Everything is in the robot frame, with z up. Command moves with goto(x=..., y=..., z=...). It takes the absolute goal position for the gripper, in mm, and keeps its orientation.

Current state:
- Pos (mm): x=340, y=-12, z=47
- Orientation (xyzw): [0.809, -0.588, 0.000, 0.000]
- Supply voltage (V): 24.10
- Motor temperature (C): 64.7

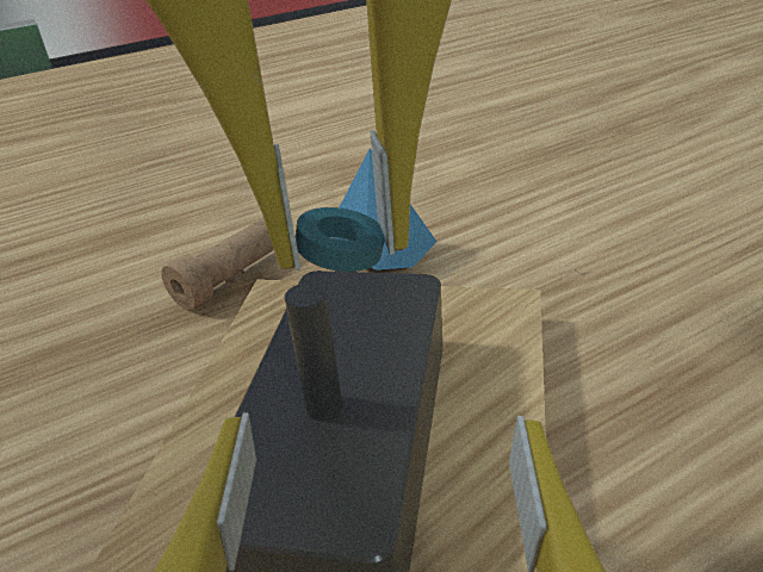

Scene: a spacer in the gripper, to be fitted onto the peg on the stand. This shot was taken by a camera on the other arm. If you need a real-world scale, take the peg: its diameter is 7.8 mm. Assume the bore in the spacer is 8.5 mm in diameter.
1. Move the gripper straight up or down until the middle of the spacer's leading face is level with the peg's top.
goto(x=340, y=-12, z=37)

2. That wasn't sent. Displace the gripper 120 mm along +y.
goto(x=340, y=108, z=47)
